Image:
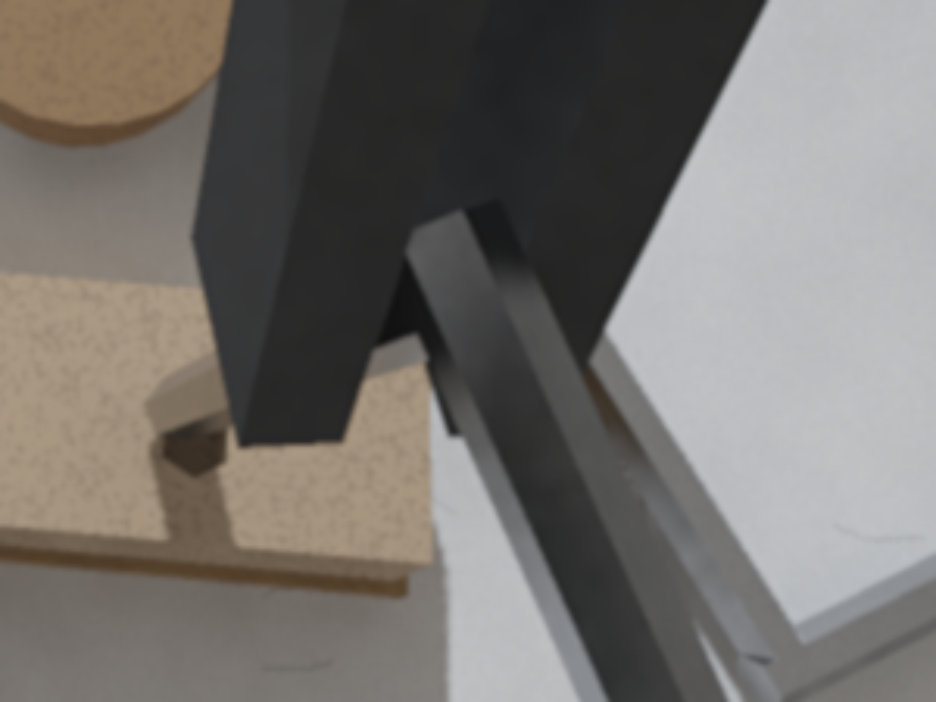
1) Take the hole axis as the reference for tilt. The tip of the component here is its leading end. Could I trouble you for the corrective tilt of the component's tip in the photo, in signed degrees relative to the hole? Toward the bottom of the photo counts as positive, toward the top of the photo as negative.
+8°

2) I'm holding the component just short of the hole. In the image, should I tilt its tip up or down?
Down

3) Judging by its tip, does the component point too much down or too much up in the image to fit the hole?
up

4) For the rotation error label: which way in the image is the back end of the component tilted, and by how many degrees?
Right, 4°

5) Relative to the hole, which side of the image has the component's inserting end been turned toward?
Left

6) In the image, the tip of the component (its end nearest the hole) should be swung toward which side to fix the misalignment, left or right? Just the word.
right

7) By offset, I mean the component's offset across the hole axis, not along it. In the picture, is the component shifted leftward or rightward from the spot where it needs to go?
It's shifted leftward.

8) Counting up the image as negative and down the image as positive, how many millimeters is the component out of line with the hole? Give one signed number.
-3 mm

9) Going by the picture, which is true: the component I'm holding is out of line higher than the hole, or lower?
higher
